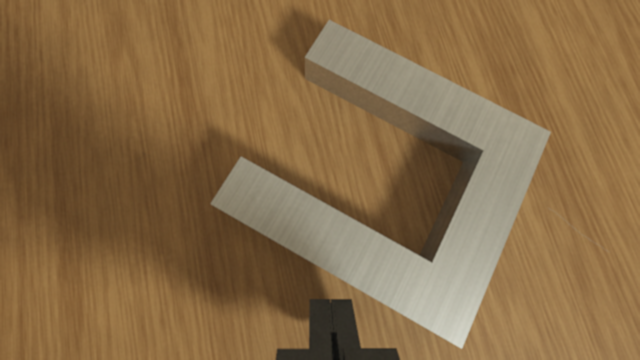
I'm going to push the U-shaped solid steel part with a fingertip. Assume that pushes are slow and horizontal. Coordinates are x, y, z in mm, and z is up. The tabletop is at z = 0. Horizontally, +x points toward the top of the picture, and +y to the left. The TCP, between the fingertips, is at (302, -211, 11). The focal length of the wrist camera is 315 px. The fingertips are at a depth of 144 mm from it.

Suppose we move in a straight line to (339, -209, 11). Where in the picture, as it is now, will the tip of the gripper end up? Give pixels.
(323, 236)

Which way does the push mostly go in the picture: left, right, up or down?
up

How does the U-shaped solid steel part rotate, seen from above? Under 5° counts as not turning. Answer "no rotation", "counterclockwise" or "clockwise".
clockwise

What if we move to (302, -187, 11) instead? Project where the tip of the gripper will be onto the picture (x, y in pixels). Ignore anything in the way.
(277, 318)
